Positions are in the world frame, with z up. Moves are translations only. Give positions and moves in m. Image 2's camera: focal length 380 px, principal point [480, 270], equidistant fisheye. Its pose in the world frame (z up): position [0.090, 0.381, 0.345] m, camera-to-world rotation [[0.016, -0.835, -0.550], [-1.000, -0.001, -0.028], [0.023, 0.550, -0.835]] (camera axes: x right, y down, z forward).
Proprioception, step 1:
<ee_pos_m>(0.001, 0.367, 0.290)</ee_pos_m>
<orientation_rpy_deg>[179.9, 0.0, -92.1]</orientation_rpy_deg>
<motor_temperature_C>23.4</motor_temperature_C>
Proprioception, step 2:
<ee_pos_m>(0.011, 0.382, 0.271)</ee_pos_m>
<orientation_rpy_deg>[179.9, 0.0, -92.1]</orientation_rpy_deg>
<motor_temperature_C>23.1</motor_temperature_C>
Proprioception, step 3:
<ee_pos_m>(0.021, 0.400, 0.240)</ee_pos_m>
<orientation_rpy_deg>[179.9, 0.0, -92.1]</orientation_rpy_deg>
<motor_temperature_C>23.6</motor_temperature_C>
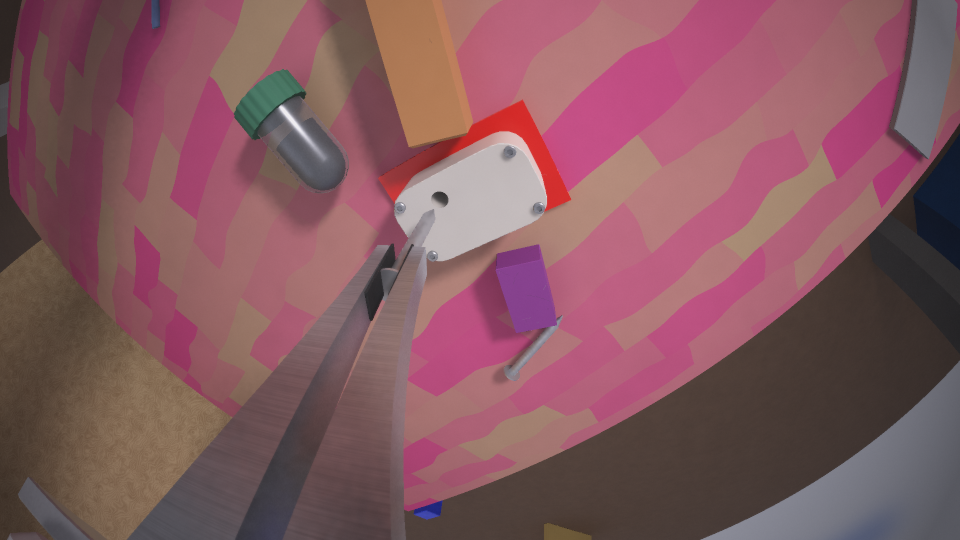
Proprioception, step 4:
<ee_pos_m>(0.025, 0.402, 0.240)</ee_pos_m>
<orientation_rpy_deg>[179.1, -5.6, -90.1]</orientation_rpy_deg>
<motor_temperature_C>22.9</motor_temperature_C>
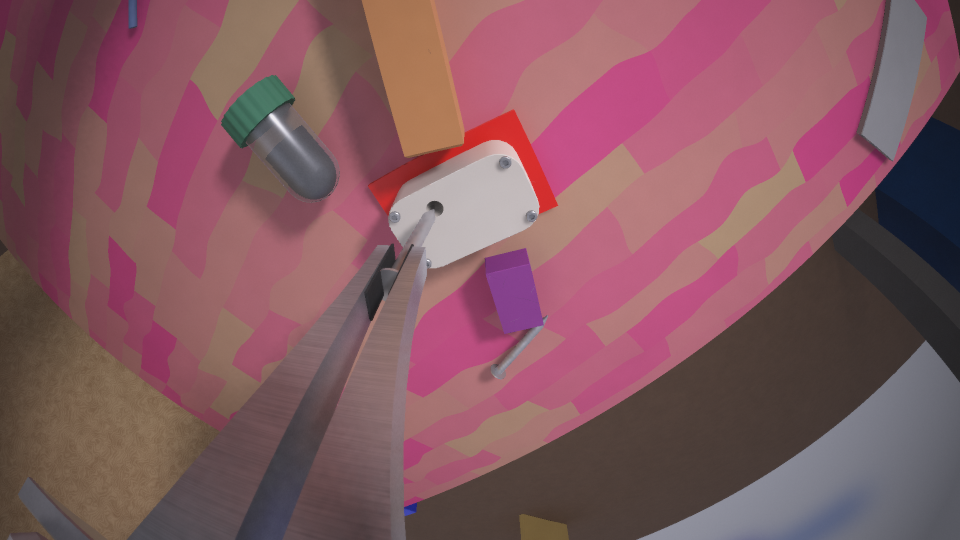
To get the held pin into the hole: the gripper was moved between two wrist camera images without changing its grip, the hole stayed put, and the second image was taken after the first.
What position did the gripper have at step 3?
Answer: (0.021, 0.400, 0.240)

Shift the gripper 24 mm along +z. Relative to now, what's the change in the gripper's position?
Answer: (0.000, 0.000, 0.024)

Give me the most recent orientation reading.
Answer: [179.1, -5.6, -90.1]
